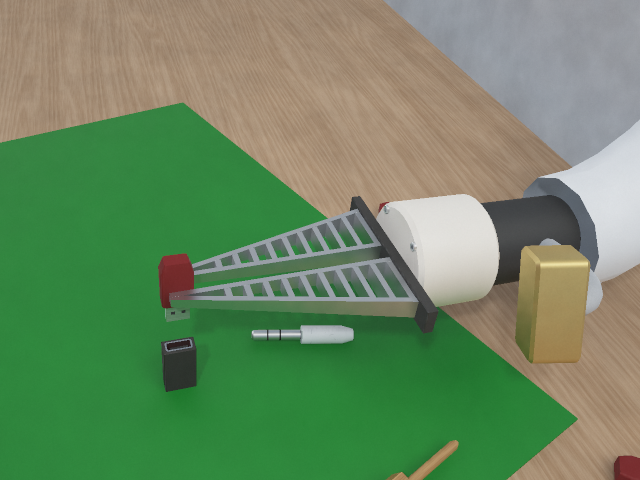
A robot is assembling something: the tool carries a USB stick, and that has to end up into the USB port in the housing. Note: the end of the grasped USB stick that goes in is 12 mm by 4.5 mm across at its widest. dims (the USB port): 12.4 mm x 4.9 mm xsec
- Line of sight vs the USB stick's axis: 46°
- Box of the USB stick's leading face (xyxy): [165, 312, 190, 322]
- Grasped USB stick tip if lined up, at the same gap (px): (177, 317)
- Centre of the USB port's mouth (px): (178, 345)
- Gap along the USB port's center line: 20.4 mm
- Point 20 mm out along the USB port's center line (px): (177, 318)
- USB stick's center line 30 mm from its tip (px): (176, 272)

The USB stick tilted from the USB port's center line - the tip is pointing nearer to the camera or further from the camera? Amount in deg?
0°
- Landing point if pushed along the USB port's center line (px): (178, 345)
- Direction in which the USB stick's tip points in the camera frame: [-0.11, 0.79, 0.60]
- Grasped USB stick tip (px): (177, 317)

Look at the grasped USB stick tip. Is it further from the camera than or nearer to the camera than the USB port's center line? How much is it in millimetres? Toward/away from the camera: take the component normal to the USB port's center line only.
0.0 mm
